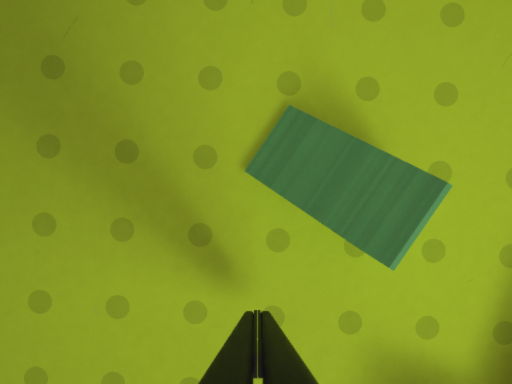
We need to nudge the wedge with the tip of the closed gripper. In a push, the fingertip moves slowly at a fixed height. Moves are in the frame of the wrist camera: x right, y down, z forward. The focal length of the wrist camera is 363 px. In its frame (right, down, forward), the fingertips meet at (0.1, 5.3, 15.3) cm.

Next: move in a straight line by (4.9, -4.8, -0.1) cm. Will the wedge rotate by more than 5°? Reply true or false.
true

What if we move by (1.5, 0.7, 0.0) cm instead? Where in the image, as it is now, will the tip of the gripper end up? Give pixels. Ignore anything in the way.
(293, 336)
